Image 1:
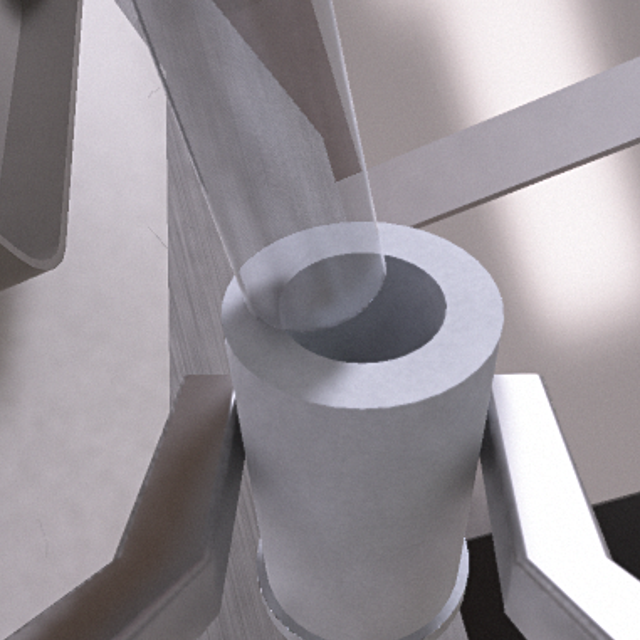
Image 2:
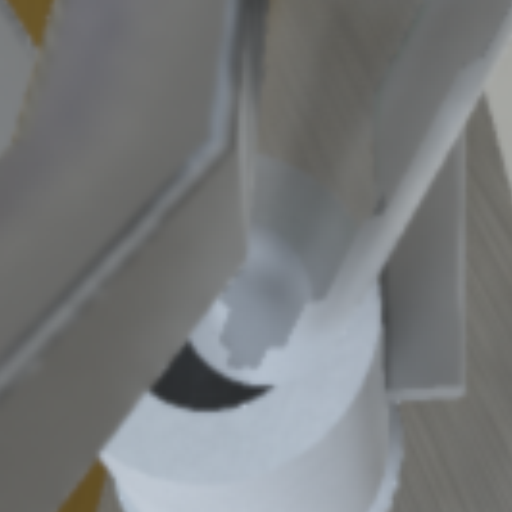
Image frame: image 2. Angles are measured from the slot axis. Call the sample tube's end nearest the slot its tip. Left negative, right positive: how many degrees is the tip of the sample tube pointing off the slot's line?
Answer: -10°

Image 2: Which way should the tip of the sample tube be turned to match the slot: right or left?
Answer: Right

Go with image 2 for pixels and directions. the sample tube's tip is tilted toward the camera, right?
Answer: no

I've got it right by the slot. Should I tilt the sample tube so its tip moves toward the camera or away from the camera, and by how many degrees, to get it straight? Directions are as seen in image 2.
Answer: Tip toward the camera, 4°

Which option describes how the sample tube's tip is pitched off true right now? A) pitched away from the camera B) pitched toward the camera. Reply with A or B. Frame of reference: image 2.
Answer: A

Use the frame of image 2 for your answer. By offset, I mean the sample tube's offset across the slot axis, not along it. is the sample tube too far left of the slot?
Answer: no
